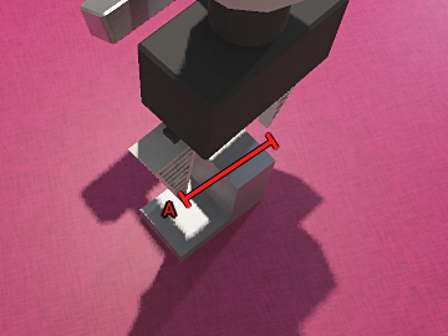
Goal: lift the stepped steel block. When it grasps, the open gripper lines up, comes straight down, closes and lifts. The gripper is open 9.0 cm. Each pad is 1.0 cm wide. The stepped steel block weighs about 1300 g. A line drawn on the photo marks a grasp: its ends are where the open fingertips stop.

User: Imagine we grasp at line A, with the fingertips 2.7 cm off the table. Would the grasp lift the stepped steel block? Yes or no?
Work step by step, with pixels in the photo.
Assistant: Open fingertips: (184, 199) and (272, 140)
Way in: clear.
The fingers overlap it by 4.2 cm from their tips.
Width at the pads: 3.7 cm
Once gripped, the pads press on it head-on.
Weight: about 1300 g
Center of mass: (219, 180), 1.0 cm horizontally from the middle of where it's gripped
The pads can hold that.
Answer: Yes
